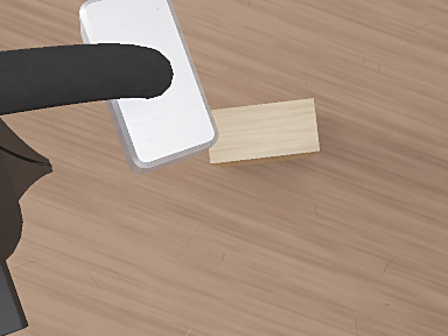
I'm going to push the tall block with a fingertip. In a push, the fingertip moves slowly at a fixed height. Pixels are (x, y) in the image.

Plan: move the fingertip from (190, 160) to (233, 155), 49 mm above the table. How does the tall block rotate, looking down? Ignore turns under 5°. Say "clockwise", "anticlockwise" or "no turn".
anticlockwise
